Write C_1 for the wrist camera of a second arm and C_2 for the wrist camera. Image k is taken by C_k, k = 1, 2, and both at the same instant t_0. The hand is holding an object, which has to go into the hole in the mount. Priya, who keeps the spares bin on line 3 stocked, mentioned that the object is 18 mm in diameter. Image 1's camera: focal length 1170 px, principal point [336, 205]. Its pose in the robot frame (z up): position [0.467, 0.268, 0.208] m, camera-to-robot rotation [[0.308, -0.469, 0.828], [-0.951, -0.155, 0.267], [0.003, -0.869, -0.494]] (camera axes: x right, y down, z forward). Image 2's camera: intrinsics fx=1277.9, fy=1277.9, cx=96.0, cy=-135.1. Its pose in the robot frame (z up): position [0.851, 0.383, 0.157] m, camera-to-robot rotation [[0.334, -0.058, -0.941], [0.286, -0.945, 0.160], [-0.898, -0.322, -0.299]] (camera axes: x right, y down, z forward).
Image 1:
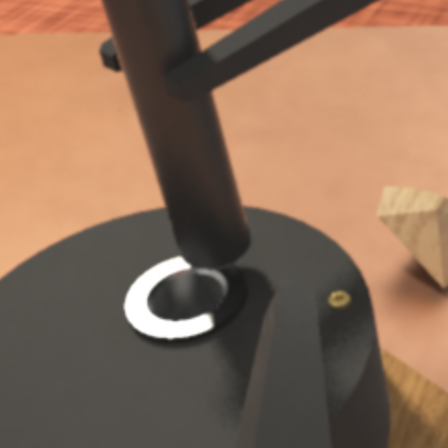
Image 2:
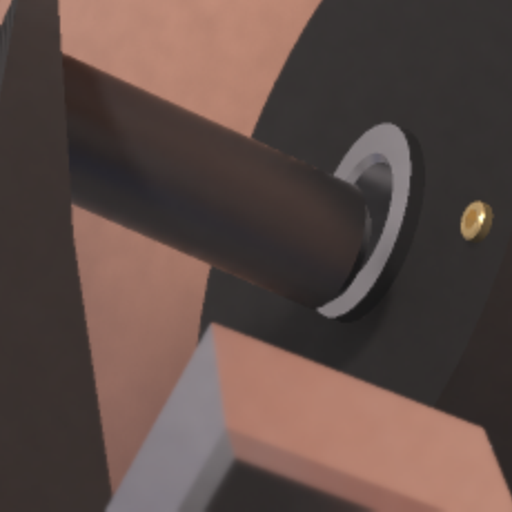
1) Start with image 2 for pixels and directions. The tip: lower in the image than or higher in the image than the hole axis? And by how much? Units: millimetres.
Lower, 5.1 mm
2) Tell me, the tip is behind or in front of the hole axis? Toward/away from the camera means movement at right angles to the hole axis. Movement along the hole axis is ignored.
In front
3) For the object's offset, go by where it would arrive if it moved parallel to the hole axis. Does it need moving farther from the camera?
Yes.
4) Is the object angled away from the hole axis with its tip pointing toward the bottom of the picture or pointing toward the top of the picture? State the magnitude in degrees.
Down, 1.5 degrees
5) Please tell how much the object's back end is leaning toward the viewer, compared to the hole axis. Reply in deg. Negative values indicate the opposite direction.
0.7
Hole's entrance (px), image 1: [186, 294]
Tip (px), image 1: [217, 252]
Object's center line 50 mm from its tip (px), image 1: [167, 77]
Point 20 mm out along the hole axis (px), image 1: [167, 230]
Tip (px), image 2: [343, 251]
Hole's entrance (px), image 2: [356, 217]
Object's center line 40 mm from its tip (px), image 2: [87, 137]
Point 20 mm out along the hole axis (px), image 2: [237, 167]
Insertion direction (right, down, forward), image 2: [0.91, 0.40, 0.12]
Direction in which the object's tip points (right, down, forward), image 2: [0.90, 0.43, 0.13]
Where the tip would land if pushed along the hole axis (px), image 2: [374, 264]
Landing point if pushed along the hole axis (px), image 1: [221, 266]
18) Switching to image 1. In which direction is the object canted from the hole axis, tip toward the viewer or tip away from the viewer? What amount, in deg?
Toward, 1.3 degrees
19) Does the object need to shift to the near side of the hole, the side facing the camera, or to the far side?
near
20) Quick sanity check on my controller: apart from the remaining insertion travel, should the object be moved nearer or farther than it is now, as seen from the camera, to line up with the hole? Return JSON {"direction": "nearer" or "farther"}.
{"direction": "nearer"}
